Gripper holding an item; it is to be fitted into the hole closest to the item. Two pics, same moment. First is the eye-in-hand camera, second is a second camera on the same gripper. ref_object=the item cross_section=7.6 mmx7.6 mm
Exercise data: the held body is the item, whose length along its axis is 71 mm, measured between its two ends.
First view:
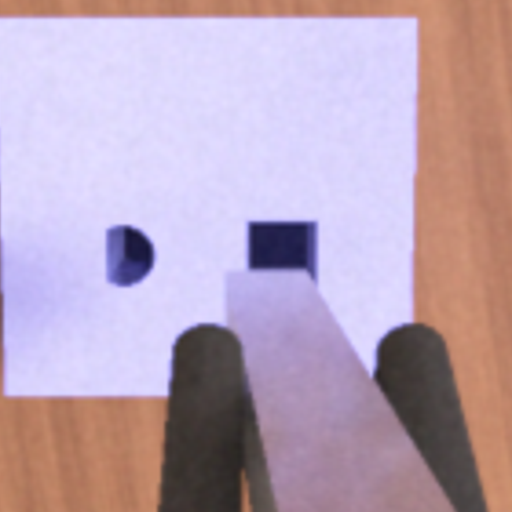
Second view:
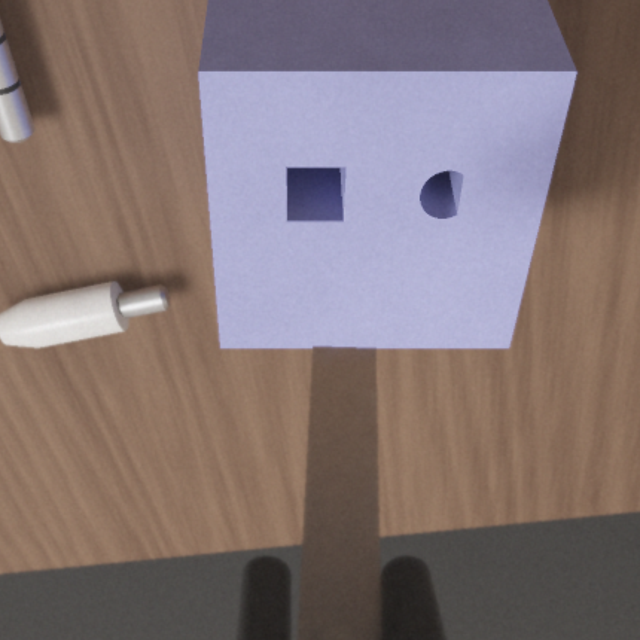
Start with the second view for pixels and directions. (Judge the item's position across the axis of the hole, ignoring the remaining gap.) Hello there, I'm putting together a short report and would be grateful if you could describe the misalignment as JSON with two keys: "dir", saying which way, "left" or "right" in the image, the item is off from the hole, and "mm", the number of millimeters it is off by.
{"dir": "right", "mm": 2.7}
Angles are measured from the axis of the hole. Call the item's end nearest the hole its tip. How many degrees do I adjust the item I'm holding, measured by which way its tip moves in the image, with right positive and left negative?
-2.6°
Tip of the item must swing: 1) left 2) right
1
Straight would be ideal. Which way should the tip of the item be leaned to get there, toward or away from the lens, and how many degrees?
Toward the lens, 1.6°
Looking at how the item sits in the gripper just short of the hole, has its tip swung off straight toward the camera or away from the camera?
Its tip has swung 1.6° away from the camera.
